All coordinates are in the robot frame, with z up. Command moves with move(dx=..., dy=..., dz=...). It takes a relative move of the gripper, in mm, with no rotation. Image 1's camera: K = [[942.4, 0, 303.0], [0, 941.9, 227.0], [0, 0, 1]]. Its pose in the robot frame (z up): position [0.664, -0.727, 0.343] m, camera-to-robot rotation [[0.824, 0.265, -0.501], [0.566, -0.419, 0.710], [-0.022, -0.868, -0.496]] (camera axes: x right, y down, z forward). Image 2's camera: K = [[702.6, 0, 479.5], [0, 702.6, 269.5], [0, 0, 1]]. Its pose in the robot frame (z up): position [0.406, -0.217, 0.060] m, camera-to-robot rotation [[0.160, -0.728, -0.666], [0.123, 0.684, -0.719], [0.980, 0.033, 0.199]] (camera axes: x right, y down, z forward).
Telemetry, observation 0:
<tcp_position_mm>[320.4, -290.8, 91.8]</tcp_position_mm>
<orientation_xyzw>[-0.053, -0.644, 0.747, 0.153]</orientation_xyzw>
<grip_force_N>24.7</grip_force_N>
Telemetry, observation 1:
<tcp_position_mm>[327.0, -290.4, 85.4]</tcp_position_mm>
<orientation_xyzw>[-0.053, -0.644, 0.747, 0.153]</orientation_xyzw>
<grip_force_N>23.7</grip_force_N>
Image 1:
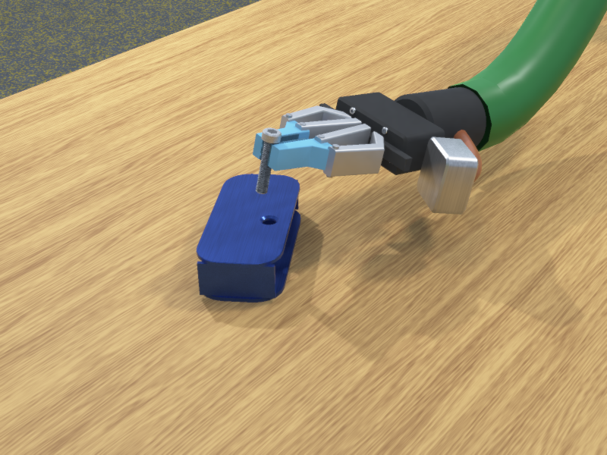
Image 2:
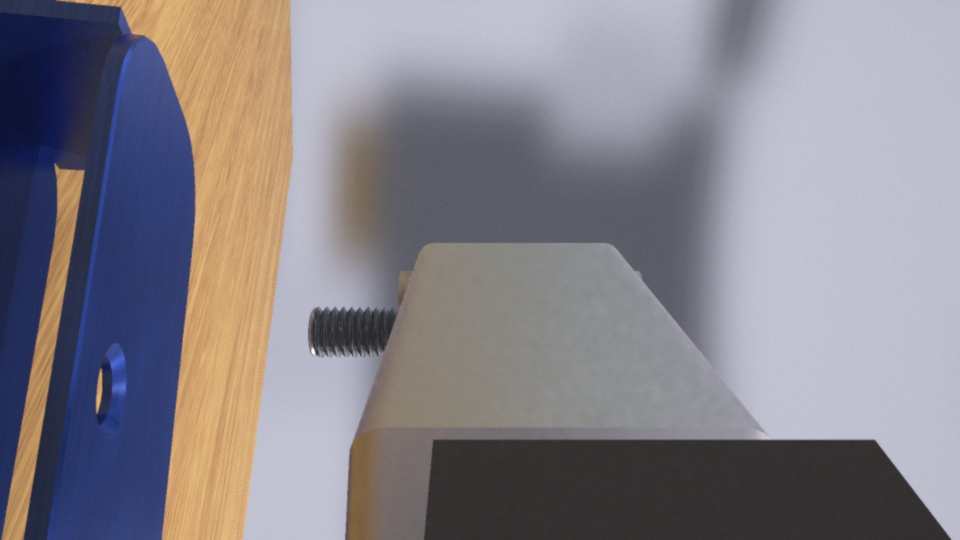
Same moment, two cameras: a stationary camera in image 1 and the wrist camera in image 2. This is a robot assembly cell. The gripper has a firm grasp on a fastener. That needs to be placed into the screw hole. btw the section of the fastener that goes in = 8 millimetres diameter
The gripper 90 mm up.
move(dx=0.0, dy=0.0, dz=90.0)
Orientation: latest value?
[-0.053, -0.644, 0.747, 0.153]
